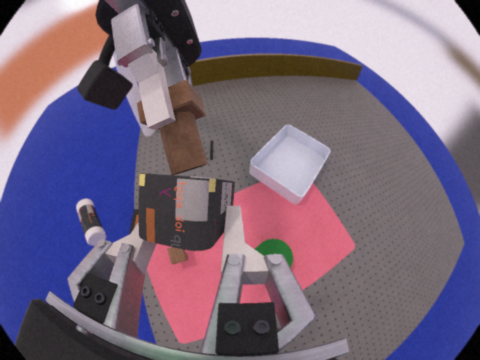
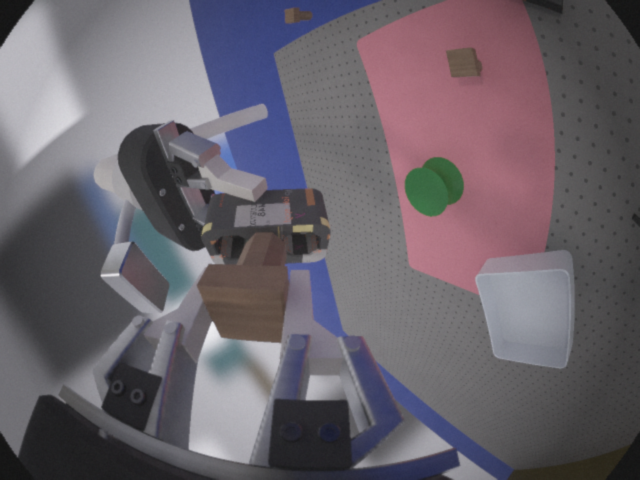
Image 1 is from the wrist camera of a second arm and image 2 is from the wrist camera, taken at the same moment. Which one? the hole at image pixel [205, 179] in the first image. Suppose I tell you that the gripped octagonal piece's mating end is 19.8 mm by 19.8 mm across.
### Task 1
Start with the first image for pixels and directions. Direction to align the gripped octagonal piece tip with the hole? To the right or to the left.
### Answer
Right
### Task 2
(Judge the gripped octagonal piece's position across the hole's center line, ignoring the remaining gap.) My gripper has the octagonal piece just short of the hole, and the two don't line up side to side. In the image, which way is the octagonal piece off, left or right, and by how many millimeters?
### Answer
Left, 10.0 mm
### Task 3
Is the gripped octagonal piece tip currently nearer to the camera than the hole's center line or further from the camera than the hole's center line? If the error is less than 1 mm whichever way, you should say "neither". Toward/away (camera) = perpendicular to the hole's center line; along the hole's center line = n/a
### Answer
Nearer
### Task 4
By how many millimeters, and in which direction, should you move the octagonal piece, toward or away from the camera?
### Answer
15.7 mm away from the camera
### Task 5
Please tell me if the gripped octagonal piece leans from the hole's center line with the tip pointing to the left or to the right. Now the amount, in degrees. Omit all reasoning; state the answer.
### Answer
Right, 22°
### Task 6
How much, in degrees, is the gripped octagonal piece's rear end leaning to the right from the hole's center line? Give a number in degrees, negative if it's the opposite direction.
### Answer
-22
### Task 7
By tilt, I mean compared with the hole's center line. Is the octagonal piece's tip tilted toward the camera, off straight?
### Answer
No.
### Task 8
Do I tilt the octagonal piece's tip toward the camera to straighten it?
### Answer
Yes.
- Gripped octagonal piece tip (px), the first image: [190, 169]
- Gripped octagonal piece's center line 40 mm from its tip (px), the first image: [172, 104]
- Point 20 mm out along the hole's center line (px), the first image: [208, 149]
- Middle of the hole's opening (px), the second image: [301, 245]
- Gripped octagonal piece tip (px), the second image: [266, 249]
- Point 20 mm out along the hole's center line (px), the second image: [305, 278]
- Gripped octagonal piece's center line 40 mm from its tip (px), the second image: [248, 311]
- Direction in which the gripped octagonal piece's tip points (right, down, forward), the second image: [-0.01, -0.54, 0.84]
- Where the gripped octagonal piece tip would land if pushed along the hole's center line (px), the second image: [266, 242]
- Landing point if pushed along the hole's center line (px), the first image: [189, 177]
